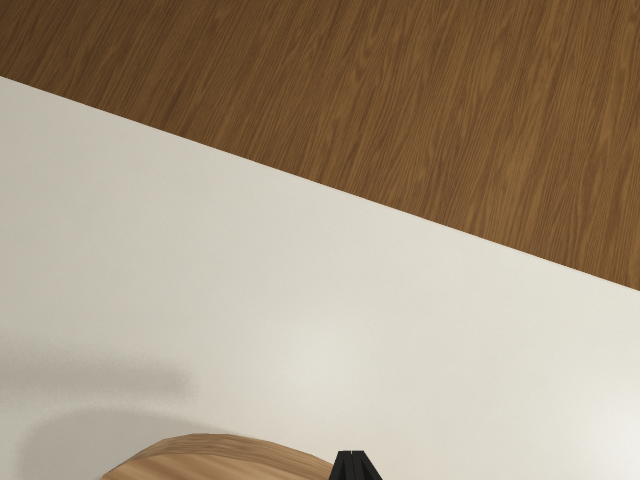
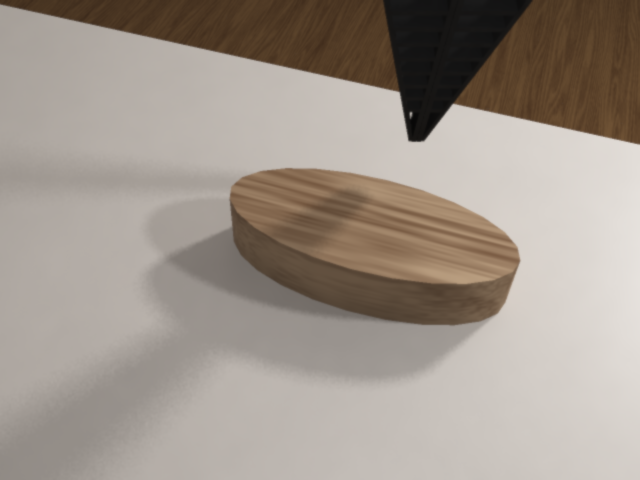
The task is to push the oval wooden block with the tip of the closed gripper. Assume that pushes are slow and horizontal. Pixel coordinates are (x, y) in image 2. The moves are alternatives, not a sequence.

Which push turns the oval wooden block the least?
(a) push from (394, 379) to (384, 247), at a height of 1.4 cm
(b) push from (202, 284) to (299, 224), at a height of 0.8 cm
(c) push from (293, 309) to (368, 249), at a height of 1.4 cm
(c)
